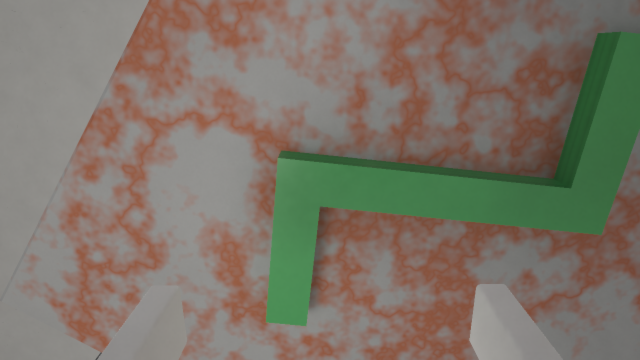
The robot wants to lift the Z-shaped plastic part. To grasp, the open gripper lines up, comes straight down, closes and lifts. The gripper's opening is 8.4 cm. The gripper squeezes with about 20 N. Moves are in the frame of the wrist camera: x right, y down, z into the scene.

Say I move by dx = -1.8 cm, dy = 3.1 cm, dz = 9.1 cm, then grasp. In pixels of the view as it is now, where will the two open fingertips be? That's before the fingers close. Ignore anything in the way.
(211, 313) and (370, 312)

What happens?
It's held firmly, and lifts cleanly.
